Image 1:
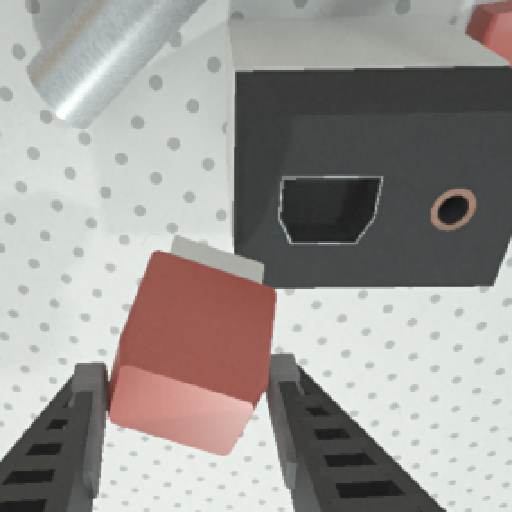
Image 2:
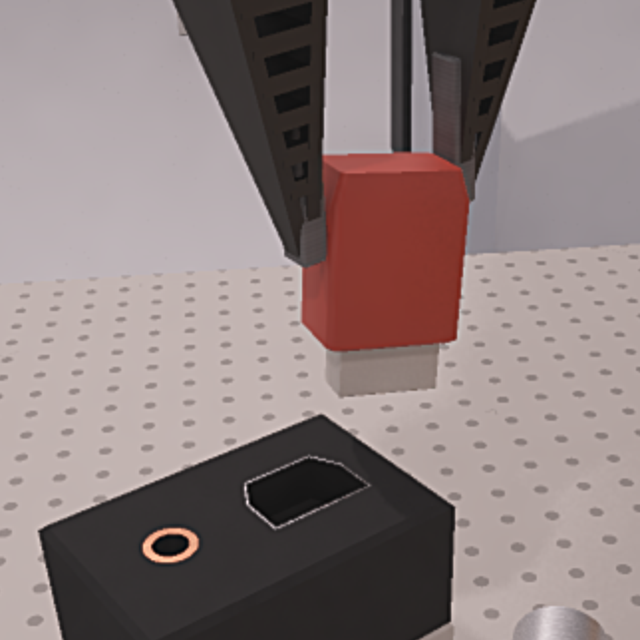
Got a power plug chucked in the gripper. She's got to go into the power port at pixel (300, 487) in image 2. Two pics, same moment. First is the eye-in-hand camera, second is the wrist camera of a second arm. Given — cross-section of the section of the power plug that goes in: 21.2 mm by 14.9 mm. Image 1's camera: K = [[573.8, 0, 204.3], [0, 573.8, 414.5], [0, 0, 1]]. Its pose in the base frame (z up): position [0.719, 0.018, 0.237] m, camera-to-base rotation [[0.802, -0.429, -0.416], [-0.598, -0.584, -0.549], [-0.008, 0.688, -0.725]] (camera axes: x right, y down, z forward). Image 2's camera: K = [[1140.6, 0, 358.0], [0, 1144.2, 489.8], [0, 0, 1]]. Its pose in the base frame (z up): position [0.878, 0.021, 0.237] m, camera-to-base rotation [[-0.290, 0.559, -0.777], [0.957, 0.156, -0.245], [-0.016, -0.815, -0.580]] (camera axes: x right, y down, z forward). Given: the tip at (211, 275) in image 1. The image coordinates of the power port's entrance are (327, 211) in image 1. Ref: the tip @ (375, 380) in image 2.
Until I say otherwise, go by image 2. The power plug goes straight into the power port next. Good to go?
Not yet. Swing the power plug's tail end 4° left and 8° toward the camera, pivoting on its tip. Roll it 17° counterclockwise, as seen from its tail end. Move the power plug 15.8 mm left and 24.7 mm toward the camera. Then guide it straight in.
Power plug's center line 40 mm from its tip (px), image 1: (182, 396)
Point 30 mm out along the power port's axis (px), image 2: (292, 352)
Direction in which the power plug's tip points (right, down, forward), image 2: [-0.05, 0.89, 0.46]
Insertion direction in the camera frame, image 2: [0.02, 0.81, 0.58]
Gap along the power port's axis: 9.5 mm
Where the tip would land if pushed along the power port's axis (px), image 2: (375, 418)
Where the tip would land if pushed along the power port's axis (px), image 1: (211, 255)
